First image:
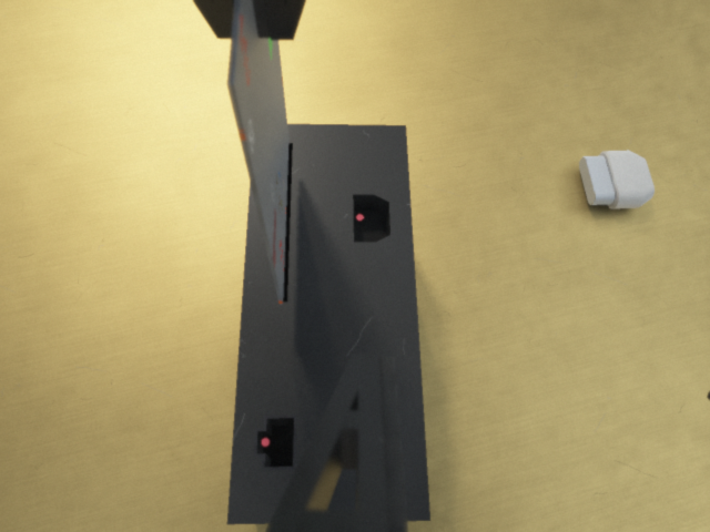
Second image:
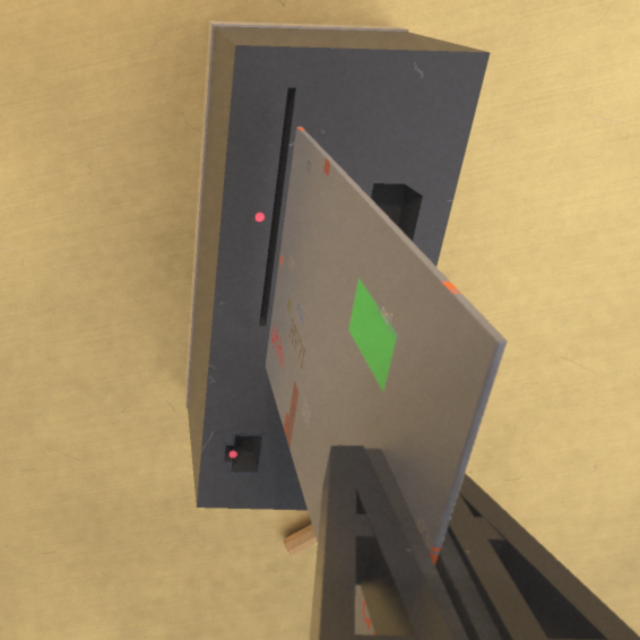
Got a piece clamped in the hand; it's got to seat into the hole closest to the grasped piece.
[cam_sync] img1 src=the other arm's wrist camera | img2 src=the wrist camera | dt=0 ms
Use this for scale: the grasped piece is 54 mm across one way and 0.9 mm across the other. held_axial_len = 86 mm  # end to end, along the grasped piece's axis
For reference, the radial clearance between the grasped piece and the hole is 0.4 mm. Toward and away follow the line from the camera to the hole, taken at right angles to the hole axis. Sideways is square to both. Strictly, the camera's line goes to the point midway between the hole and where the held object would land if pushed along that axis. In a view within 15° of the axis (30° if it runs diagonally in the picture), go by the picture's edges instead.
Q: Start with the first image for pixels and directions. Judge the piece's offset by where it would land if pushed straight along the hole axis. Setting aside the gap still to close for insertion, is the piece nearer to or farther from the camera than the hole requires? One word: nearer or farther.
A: nearer
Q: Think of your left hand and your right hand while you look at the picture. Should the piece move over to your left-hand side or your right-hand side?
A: It should move over to the right-hand side.
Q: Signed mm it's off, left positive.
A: 0.8 mm
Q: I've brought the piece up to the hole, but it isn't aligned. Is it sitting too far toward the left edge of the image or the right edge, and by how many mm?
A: The left edge, 0.8 mm
